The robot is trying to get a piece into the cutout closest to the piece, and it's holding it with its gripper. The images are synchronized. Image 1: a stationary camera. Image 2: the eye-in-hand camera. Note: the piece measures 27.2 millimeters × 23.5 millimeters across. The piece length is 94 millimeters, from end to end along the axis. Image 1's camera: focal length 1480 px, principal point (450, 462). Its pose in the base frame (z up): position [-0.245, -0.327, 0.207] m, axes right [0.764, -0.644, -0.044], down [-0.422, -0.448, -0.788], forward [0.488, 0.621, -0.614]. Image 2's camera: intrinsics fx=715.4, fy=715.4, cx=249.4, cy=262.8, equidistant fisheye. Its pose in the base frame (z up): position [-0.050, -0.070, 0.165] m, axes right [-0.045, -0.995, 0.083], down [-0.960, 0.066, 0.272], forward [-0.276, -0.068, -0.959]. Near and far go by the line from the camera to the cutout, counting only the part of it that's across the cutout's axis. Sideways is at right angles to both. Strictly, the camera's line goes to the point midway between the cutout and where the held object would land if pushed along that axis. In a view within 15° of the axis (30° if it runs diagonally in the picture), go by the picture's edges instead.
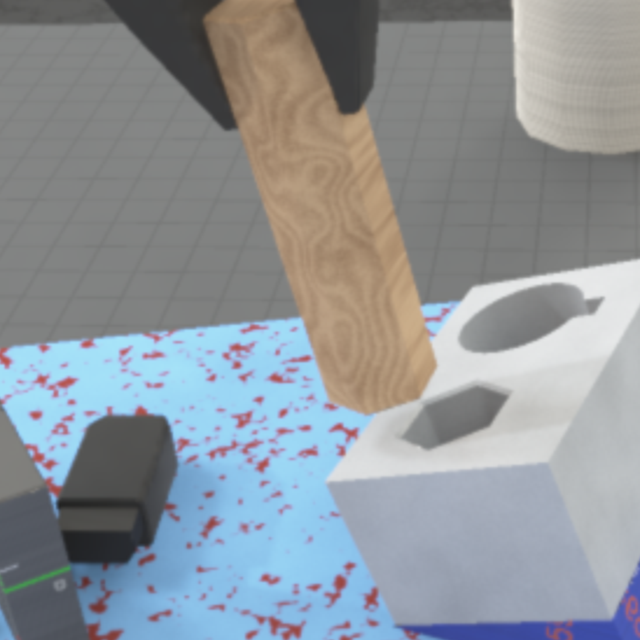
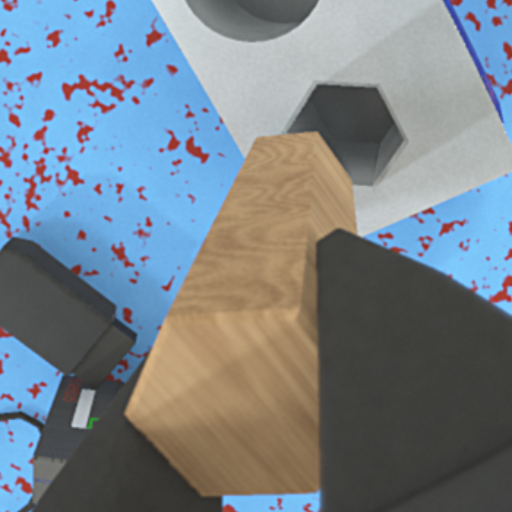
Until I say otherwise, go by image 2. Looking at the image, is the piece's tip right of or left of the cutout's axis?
Left
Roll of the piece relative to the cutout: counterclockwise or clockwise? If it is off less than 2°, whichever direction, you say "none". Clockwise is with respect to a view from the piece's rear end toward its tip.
Counterclockwise
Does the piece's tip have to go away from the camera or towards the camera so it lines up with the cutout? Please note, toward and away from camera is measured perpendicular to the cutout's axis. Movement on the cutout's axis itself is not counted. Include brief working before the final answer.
Image 2: tip at (292, 184), cutout at (344, 136)
Image 1: tip at (384, 387), cutout at (453, 413)
Let g be the gap along the axis, d the offset away from image 2's camera, and s the offset to the right in image 2
s ≈ -6.6 mm
In image 2 it looks 14.2 mm out along the axis: 0.28 g + 0.96 d + 0.07 s = 14.2
In image 1 it looks 12.3 mm out along the axis: 0.9 g - 0.03 d - 0.43 s = 12.3
Solving: g = 10.9 mm, d = 12.1 mm
=> Towards
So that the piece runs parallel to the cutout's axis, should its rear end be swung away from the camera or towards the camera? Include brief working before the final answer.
Tip at (292, 184)
50 mm back along its center line: (276, 264)
If it were straight, that would be at (240, 283)
The difference has a component of 30.8 px towards the camera
At about 5.36 px/mm, that's 30.8 / 5.36 = 5.7 mm
Its rear end leans asin(5.7 / 50) = 7° that way, so its tip points away from the camera
=> Away
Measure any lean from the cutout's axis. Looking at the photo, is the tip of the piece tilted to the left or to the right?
To the left.
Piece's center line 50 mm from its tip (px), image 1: (325, 194)
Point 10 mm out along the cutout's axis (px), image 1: (438, 378)
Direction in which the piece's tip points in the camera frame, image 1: [0.23, 0.82, 0.52]
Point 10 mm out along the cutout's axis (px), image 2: (340, 148)
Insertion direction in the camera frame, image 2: [0.22, -0.43, 0.88]
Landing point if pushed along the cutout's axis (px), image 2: (299, 169)
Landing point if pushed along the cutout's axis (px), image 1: (401, 424)
